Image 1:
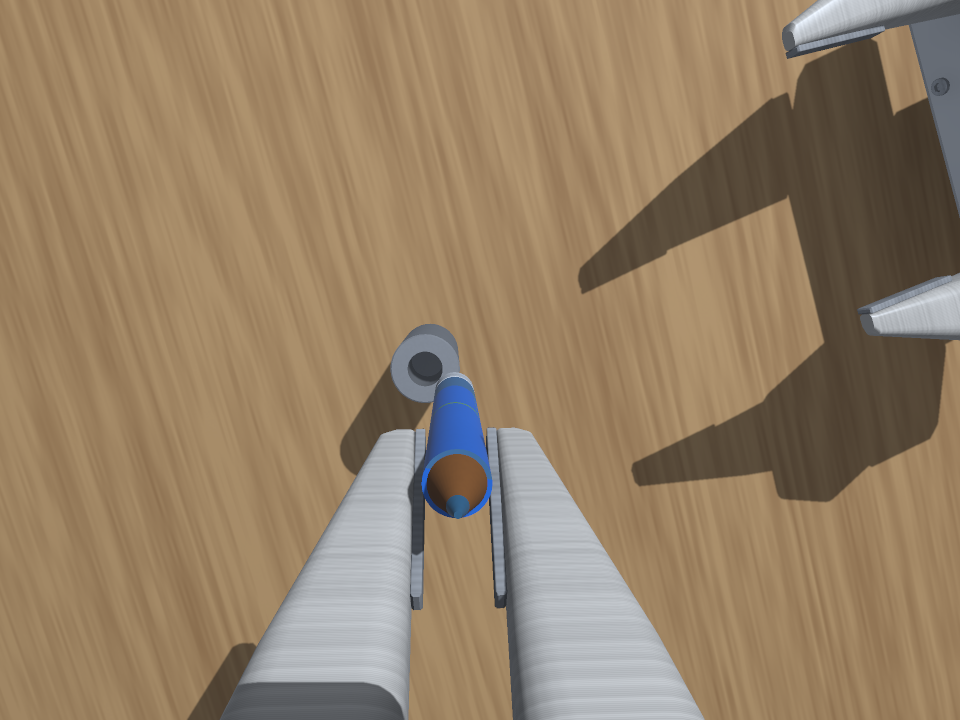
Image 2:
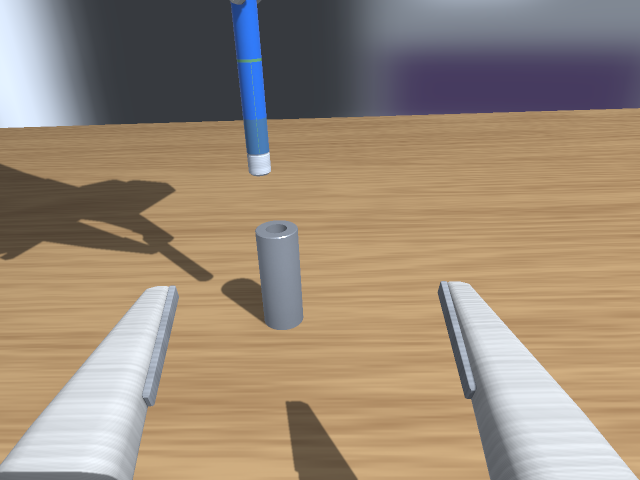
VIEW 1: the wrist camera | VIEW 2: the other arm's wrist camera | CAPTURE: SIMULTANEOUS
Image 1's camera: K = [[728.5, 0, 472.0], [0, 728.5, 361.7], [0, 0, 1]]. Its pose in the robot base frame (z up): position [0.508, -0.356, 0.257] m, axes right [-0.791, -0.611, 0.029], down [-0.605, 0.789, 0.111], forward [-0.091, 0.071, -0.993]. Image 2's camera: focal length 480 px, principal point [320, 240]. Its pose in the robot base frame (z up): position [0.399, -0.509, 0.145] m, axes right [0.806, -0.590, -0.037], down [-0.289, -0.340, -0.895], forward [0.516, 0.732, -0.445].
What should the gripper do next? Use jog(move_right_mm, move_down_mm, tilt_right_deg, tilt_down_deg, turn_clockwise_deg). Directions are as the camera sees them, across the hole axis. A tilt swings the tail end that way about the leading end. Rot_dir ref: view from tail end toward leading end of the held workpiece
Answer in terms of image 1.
jog(-8.2, -1.8, 0, 0, 0)

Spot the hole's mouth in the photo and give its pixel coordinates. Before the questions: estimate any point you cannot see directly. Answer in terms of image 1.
[425, 368]

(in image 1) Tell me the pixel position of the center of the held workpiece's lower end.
[454, 390]

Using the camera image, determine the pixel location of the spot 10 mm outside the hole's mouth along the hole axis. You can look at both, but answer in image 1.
[423, 373]

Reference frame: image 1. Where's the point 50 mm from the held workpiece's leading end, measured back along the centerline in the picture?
[455, 433]

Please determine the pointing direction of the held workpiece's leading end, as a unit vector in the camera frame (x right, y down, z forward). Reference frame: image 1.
[-0.03, -0.11, 0.99]

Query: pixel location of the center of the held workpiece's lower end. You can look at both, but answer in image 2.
[260, 173]

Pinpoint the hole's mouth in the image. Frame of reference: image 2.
[276, 228]

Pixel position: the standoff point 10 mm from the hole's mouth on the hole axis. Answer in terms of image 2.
[274, 208]

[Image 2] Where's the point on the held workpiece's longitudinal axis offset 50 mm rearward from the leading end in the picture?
[248, 46]

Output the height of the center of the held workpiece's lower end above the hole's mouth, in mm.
29.5 mm

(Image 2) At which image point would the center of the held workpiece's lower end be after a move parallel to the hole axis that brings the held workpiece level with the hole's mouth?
[266, 235]

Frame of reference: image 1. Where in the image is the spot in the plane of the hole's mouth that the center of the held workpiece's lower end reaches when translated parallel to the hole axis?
[454, 375]

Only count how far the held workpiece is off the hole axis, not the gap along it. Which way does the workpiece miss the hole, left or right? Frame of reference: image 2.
left
